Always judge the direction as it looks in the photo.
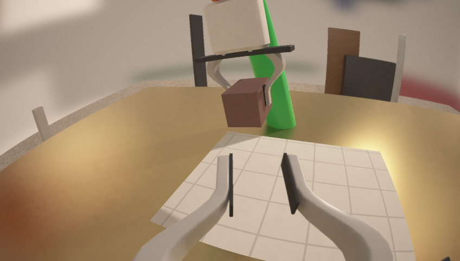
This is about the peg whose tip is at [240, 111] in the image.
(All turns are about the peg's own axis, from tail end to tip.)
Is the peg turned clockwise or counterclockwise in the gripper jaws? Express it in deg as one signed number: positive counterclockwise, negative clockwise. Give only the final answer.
0
